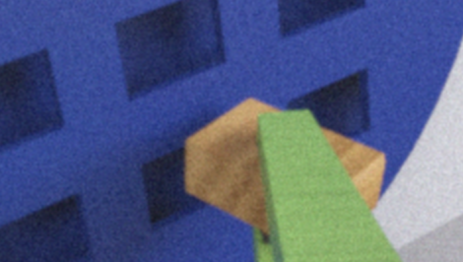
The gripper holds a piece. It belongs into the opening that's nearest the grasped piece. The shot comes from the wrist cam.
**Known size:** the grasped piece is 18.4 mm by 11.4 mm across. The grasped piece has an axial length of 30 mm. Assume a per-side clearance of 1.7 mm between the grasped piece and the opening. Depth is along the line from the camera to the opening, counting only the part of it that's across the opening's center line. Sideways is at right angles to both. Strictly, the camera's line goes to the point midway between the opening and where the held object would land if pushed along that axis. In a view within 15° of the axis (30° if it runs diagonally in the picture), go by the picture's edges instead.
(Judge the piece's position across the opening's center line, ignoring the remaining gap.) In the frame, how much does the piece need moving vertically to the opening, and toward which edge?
8.0 mm, toward the bottom edge
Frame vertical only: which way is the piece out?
Toward the top
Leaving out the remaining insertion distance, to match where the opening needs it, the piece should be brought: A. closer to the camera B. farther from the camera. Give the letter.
B
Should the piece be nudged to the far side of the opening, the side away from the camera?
Yes
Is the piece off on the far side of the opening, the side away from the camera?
No
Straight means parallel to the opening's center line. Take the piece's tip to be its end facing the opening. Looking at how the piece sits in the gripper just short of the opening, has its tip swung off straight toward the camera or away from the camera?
Its tip has swung 18° toward the camera.
